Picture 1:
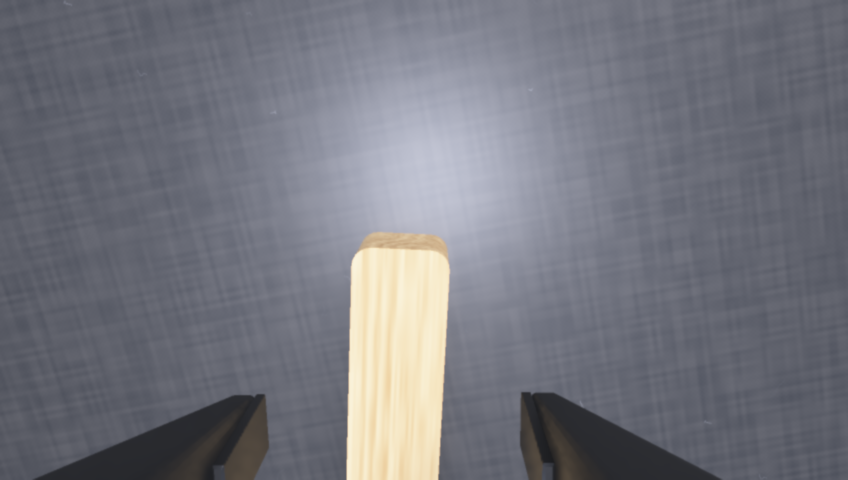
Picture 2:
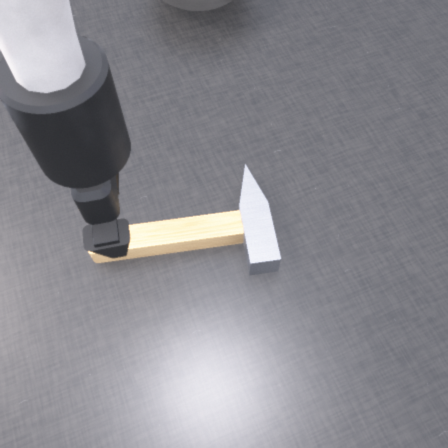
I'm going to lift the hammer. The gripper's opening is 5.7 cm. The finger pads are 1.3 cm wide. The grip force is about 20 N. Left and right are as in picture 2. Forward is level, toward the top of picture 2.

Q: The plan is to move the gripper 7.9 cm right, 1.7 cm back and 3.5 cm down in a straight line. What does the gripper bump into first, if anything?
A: The hammer
